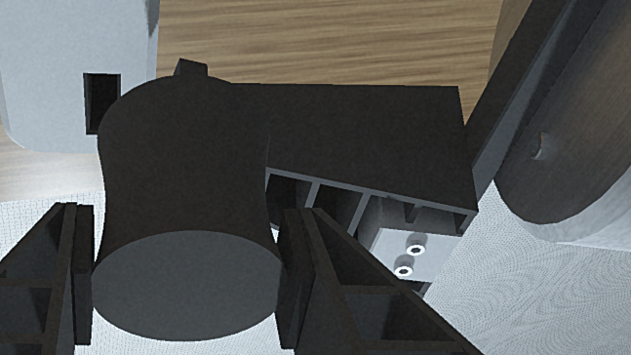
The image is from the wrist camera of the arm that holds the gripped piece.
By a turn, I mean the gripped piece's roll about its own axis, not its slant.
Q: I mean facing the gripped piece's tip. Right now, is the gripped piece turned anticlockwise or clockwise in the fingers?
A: anticlockwise

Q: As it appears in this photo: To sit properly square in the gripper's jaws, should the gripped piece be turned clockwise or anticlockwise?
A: anticlockwise
